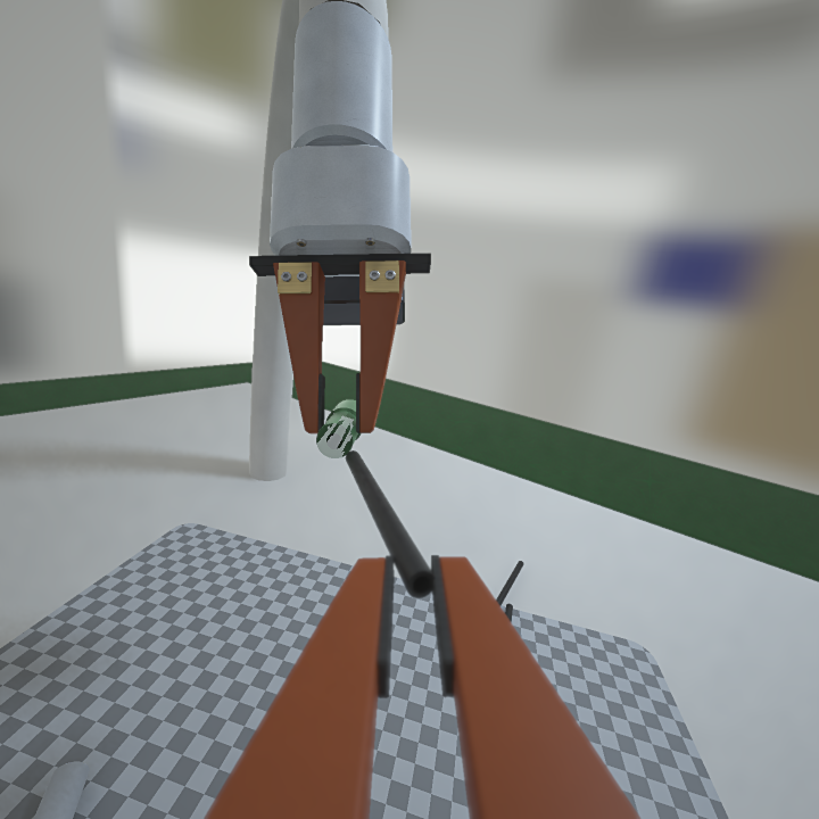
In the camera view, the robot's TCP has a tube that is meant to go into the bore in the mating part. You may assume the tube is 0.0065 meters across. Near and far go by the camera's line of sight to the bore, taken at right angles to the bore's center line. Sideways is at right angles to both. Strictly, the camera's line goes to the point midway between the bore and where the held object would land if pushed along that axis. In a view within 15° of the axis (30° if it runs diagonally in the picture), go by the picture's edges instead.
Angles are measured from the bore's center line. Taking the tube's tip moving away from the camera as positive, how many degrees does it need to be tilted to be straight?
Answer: -10°
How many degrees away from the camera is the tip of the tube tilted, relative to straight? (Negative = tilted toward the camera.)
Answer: 10°
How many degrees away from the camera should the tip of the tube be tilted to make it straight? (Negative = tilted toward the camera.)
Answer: -10°
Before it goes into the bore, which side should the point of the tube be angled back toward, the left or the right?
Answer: It should be angled back toward the right.
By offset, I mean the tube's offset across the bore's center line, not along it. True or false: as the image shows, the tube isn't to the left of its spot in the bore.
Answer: True
